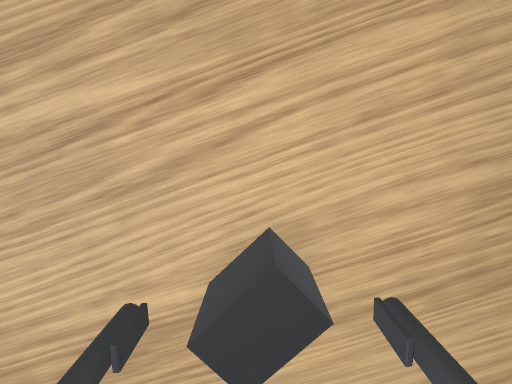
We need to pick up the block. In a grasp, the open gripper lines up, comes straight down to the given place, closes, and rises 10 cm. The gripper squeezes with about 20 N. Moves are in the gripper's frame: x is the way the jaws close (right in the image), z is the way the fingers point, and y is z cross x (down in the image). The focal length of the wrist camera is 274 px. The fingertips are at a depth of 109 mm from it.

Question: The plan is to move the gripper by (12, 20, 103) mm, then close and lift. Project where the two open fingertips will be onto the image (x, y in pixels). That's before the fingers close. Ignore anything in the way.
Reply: (218, 257) and (332, 254)

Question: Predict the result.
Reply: It slips out as the fingers close.

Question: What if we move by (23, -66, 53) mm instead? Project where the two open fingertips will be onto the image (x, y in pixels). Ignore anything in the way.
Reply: (217, 143) and (380, 139)

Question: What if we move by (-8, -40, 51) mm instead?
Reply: (162, 193) and (322, 189)
